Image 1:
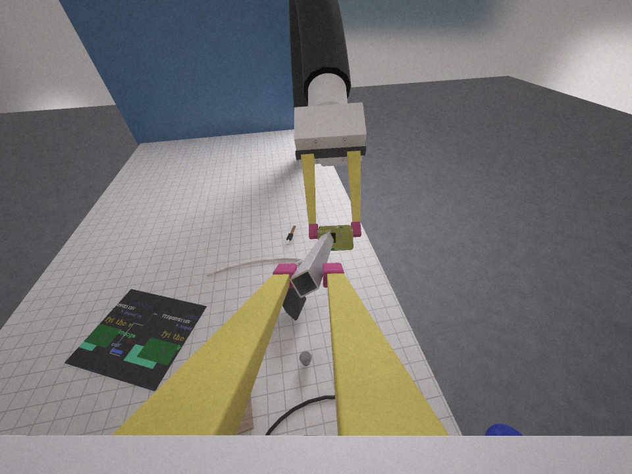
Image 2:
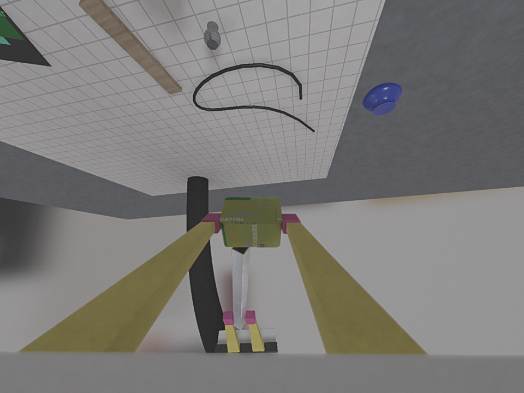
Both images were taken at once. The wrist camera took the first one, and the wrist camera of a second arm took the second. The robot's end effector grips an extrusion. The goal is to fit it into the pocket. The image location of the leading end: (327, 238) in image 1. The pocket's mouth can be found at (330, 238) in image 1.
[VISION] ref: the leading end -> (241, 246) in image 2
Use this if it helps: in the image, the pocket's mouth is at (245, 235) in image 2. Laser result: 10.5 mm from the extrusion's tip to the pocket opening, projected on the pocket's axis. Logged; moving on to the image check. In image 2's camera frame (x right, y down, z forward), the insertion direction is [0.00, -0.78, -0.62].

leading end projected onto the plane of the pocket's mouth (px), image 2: (240, 237)
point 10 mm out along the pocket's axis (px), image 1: (330, 239)
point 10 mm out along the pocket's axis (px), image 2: (246, 245)
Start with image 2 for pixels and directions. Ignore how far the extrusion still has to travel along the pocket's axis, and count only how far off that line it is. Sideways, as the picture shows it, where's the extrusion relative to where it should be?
Too far left
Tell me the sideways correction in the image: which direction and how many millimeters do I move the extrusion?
Right, 3.6 mm
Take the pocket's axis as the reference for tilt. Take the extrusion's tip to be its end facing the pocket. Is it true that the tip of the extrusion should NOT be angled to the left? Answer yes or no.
no
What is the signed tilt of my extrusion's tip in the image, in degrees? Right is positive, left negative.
4°
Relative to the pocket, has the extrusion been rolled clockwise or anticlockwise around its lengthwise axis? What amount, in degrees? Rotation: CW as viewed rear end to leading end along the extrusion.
anticlockwise, 27°
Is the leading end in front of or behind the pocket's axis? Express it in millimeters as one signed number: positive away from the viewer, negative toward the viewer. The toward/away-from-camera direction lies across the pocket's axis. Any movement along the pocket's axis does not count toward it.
-0.8
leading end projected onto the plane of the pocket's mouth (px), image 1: (327, 236)
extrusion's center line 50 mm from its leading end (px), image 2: (240, 283)
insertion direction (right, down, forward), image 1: [0.04, -0.15, 0.99]
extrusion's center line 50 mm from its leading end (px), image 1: (322, 247)
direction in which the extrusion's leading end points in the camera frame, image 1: [0.12, -0.15, 0.98]
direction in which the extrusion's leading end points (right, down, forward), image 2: [0.08, -0.78, -0.62]
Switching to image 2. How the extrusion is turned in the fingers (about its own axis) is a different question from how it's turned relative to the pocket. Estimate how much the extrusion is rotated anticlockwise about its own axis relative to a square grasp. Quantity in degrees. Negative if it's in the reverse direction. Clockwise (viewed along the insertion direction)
29
